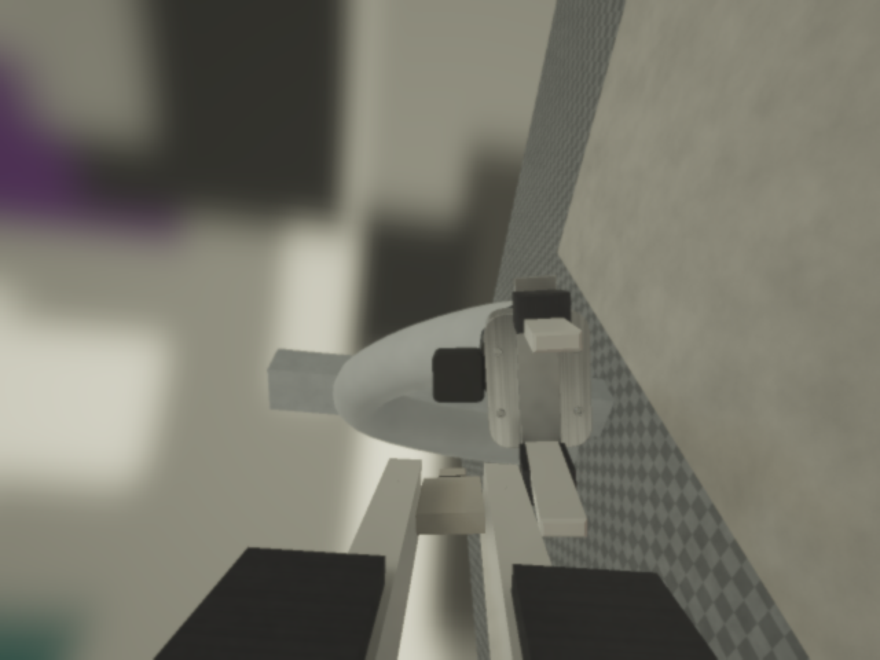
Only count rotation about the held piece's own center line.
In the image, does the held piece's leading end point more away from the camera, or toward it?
Away
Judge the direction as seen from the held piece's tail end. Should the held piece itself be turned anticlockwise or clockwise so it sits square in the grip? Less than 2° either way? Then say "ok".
Clockwise
